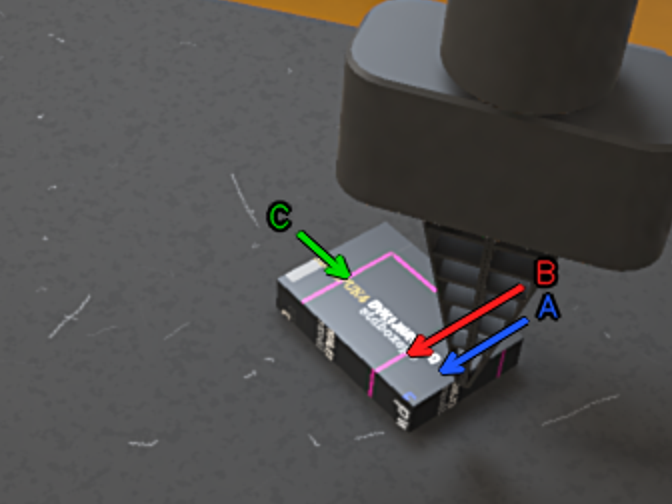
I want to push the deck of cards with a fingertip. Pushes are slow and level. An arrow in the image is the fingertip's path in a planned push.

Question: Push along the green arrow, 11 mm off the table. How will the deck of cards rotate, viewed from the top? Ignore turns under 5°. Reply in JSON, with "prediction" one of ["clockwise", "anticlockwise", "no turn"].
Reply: {"prediction": "no turn"}
